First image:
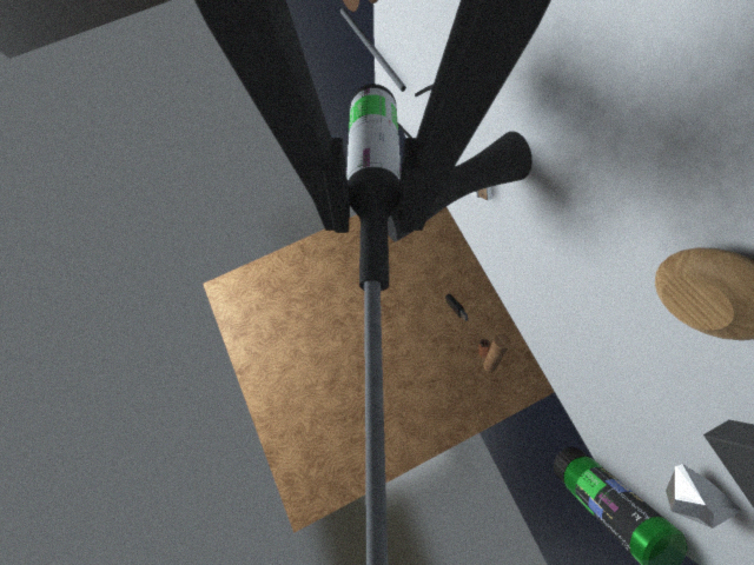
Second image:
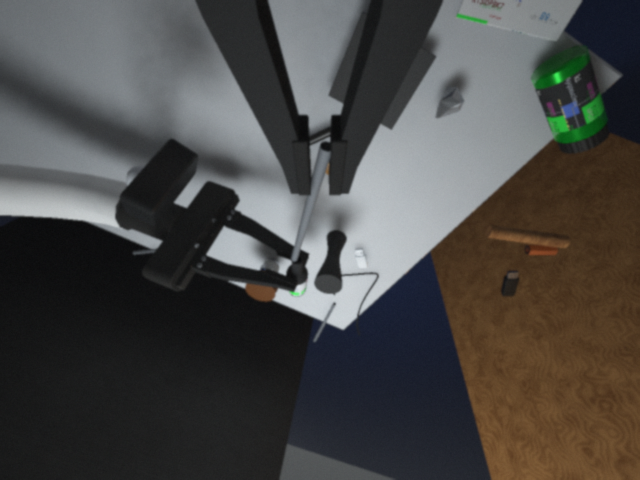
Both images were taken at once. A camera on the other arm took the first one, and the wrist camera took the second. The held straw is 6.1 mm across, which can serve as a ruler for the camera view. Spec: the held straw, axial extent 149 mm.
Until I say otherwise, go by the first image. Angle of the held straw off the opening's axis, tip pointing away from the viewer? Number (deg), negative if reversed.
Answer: -6
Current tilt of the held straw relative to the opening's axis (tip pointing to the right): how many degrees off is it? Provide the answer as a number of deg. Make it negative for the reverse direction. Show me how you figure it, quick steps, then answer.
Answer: Tip at (372, 283)
50 mm back along its center line: (374, 427)
If it were straight, that would be at (372, 428)
The difference has a component of 2.5 px to the right
At about 3.15 px/mm, that's 2.5 / 3.15 = 0.8 mm
Its tail end leans asin(0.8 / 50) = 1° that way, so its tip points to the left
=> -1
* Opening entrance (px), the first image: (374, 285)
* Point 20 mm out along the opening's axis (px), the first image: (374, 335)
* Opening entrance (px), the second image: (297, 258)
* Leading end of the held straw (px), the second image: (294, 258)
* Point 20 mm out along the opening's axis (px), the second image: (297, 251)
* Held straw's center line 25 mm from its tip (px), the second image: (297, 249)
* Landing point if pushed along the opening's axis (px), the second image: (294, 258)
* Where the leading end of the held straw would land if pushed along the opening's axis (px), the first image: (372, 282)
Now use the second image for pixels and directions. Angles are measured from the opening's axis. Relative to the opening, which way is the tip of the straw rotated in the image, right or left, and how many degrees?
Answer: Left, 6 degrees
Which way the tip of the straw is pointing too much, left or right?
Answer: It points too much to the left.
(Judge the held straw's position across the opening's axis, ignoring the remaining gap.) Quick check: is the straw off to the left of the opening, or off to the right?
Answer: It's off to the left.
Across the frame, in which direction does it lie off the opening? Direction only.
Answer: left
